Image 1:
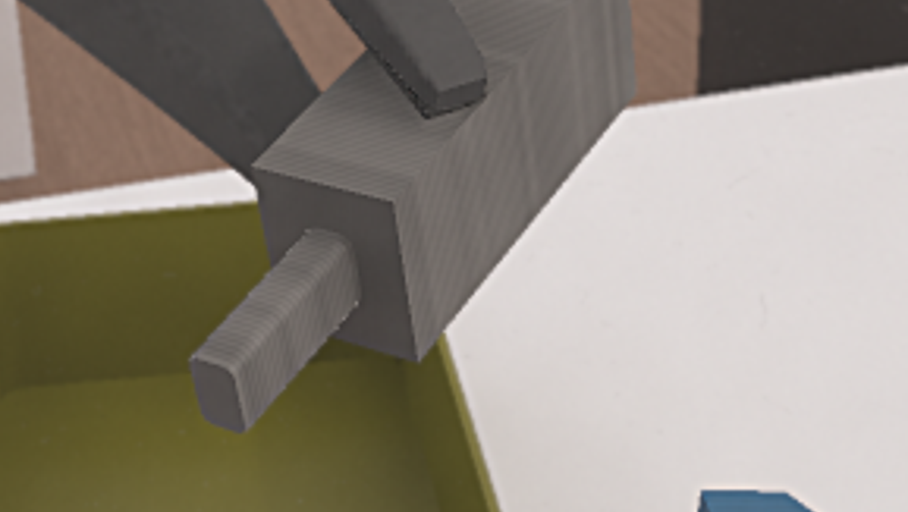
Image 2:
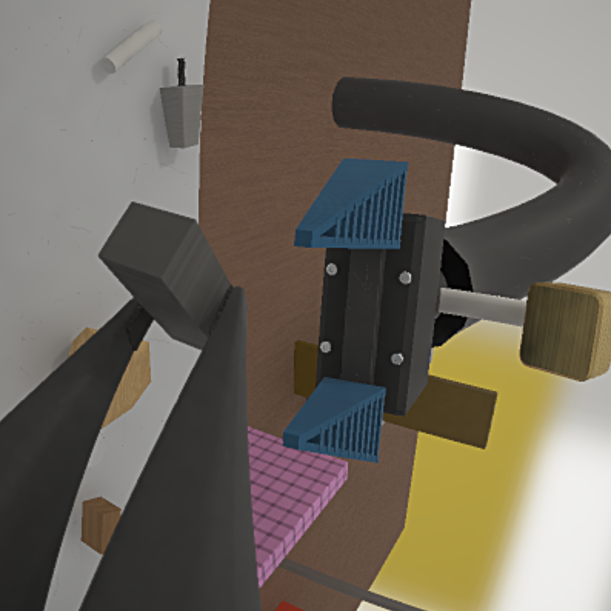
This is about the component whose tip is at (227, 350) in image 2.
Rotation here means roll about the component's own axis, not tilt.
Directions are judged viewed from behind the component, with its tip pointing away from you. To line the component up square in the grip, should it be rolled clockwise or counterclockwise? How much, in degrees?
Counterclockwise, 19.0°

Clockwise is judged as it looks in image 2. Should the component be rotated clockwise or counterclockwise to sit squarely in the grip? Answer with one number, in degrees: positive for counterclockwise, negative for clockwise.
19.0

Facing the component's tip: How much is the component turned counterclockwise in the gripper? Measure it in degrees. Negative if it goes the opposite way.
19.0

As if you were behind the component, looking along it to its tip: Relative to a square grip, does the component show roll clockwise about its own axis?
Yes
